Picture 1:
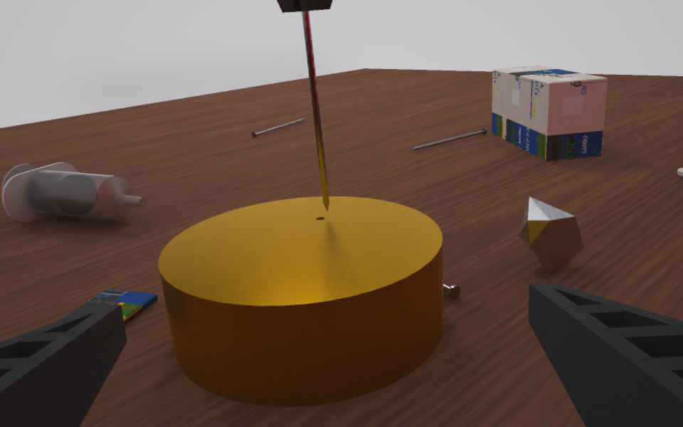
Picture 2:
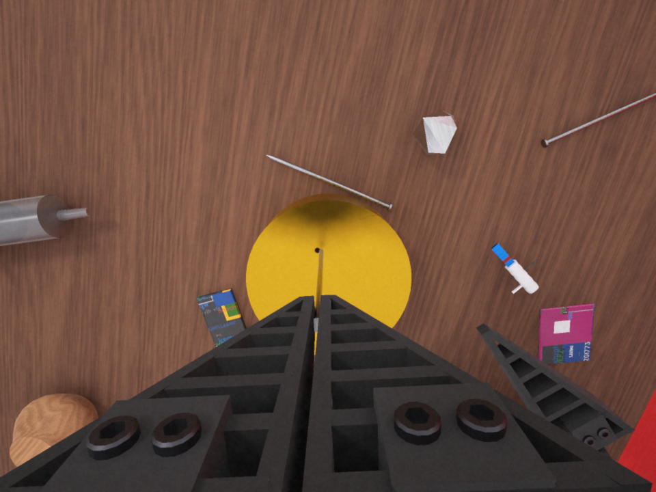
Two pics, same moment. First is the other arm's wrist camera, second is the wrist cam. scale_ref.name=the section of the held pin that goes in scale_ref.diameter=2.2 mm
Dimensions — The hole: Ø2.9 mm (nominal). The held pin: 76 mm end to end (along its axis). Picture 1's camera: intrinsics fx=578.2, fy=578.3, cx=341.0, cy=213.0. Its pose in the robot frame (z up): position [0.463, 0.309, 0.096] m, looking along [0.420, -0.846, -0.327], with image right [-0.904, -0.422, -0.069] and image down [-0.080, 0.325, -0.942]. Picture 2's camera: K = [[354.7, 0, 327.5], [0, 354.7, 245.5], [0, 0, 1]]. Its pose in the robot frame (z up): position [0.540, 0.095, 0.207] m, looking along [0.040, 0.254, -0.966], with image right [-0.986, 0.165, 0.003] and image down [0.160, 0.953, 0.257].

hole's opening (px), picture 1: (320, 218)
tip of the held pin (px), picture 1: (327, 211)
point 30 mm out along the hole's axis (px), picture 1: (313, 132)
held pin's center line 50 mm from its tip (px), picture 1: (311, 62)
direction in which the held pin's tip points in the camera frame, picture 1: [0.09, 0.93, 0.36]
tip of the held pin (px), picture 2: (321, 248)
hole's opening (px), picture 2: (317, 250)
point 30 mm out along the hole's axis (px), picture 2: (315, 268)
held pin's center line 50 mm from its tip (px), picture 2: (319, 289)
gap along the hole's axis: 2.4 mm
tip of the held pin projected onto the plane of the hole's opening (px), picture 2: (321, 247)
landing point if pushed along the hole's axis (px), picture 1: (327, 218)
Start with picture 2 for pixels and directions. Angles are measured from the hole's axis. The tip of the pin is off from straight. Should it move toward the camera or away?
away
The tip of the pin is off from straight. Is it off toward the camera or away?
toward
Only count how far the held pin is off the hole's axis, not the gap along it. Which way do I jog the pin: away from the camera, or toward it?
away
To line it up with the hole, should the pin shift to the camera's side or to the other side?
the other side
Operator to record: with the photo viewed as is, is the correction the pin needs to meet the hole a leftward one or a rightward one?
Leftward
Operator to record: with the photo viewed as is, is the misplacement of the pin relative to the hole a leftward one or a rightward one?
Rightward
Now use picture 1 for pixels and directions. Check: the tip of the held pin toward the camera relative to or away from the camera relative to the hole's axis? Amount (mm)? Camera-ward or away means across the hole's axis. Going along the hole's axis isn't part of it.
toward, 0.2 mm
